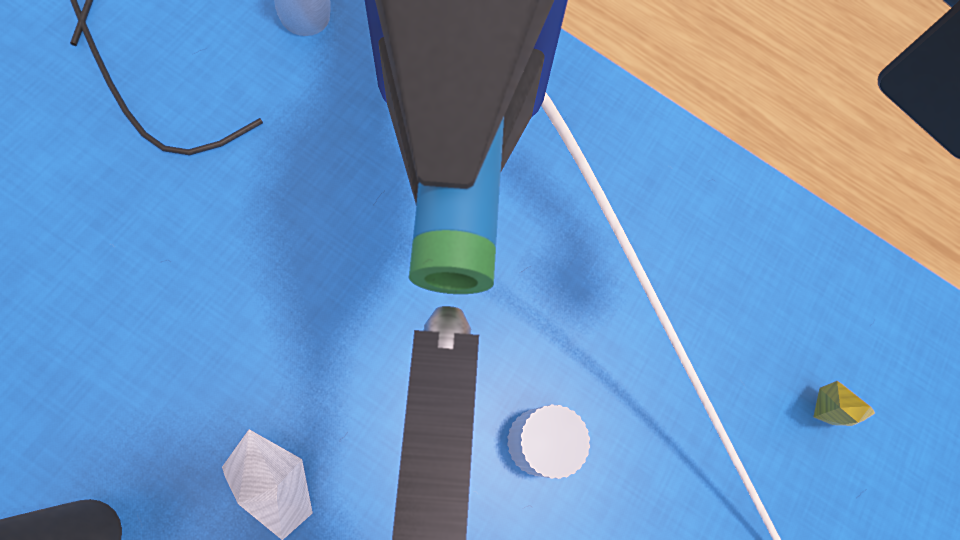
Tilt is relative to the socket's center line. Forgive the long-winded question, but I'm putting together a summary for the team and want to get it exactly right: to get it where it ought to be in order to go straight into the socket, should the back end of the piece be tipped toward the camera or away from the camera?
Away
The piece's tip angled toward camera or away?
away
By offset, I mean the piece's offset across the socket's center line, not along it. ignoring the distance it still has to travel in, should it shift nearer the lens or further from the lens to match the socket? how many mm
nearer the lens, 8.7 mm
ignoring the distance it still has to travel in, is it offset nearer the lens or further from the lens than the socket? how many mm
further from the lens, 8.7 mm
